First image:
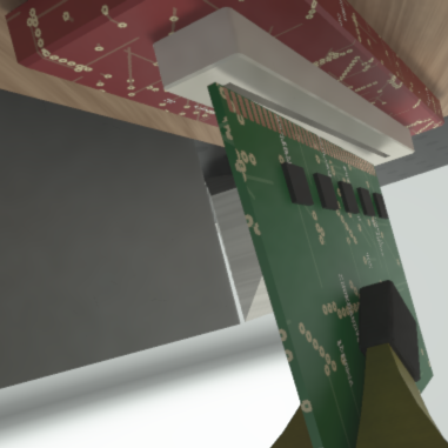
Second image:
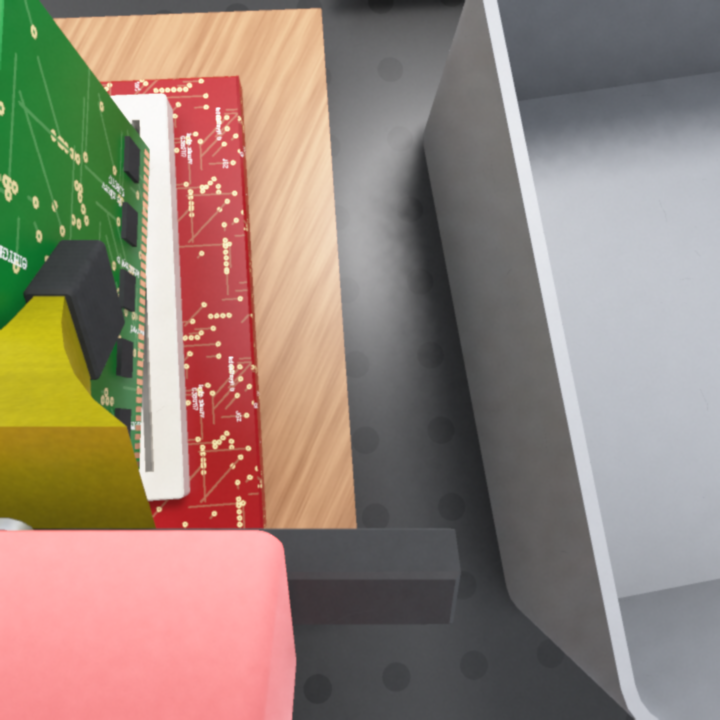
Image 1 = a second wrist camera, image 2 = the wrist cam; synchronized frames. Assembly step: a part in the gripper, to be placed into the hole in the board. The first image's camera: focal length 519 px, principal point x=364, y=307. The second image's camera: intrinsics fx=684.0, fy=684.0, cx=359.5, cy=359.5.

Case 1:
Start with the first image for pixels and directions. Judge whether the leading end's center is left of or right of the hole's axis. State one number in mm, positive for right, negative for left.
-3.2

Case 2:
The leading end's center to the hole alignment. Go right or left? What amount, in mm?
3.2 mm right

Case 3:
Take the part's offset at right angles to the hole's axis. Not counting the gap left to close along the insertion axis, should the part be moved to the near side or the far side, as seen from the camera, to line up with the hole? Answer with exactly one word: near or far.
far

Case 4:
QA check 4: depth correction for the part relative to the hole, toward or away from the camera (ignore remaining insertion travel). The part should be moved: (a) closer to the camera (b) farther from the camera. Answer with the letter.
b

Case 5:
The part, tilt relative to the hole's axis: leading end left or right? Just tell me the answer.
left

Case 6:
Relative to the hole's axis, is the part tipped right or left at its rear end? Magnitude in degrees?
2° right

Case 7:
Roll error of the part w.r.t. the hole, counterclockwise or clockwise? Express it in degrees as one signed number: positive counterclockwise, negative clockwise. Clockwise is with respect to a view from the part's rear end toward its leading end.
-4

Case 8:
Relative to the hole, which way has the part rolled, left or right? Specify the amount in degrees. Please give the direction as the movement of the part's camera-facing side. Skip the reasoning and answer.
4° right

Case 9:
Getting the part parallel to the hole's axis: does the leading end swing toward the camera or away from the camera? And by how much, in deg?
1° toward

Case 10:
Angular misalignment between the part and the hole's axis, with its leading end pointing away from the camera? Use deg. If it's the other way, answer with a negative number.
1
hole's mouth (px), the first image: x=332, y=132
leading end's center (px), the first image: x=318, y=137
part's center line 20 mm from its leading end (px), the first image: x=344, y=226
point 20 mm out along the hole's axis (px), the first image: x=352, y=216
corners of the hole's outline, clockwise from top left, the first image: x=225, y=89, x=235, y=85, x=389, y=155, x=383, y=157
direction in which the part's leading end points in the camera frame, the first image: [-0.28, -0.96, -0.04]
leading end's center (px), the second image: x=141, y=325
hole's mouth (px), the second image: x=142, y=291
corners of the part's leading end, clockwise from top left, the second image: x=143, y=157, x=150, y=157, x=138, y=502, x=131, y=502
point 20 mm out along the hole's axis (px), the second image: x=115, y=271
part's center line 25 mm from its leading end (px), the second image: x=99, y=305
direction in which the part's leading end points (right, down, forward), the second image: [0.00, 0.10, 0.99]
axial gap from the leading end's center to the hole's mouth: 2.8 mm
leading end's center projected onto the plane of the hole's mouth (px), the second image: x=144, y=327
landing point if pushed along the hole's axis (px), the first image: x=315, y=125
